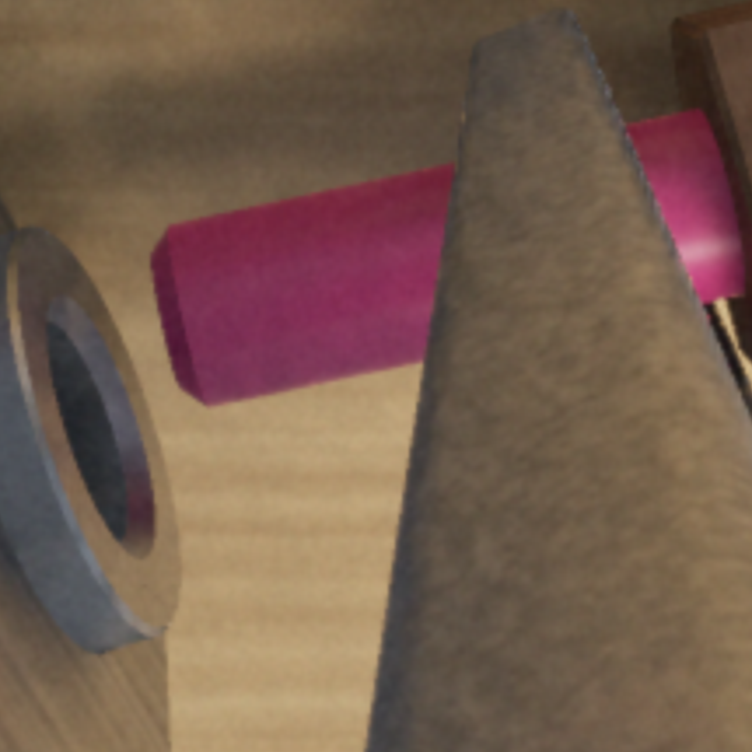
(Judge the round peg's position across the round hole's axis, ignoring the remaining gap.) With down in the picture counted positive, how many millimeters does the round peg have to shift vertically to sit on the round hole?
4.6 mm

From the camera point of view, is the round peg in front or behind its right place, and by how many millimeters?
Behind, 8.4 mm

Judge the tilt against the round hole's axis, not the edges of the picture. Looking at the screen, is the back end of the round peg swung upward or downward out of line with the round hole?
downward

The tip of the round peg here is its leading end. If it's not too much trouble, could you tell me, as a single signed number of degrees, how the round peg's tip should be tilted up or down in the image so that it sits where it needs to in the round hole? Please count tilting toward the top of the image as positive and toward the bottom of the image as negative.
-6°

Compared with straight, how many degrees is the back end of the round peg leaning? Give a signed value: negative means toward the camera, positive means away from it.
+9°
